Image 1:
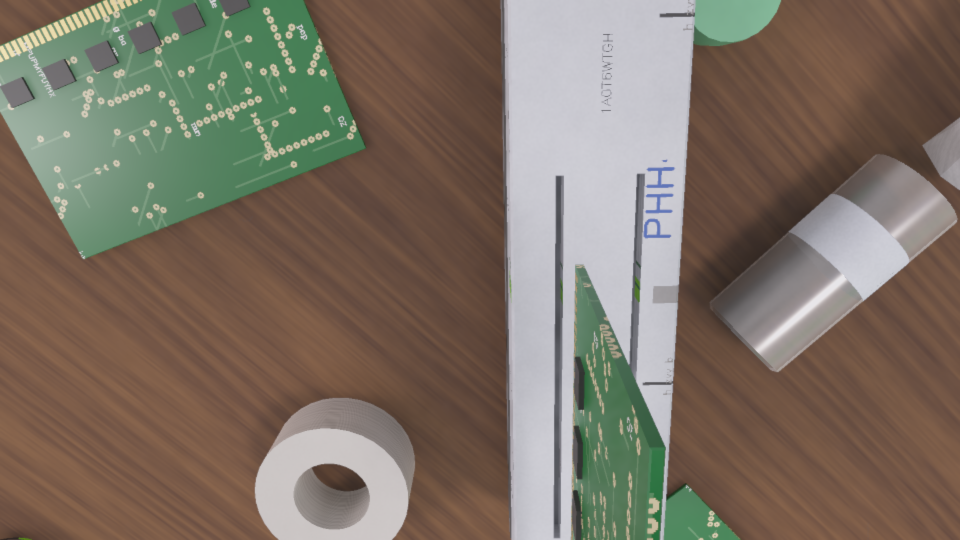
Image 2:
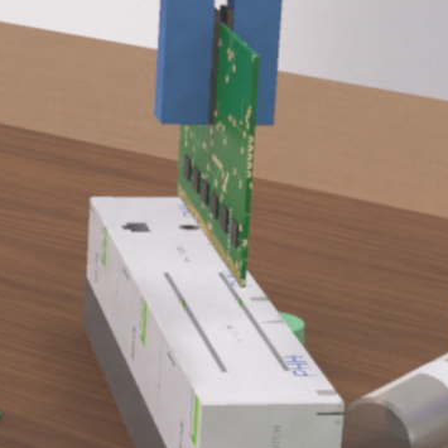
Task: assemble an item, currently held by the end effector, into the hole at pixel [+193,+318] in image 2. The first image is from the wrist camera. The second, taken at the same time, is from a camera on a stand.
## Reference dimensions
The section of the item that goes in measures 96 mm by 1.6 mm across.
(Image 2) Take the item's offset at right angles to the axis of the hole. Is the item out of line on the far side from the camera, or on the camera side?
On the camera side, 12 mm.
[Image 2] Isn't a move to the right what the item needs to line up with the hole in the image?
No
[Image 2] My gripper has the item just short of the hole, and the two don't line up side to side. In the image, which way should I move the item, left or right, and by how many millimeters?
Left, 3 mm
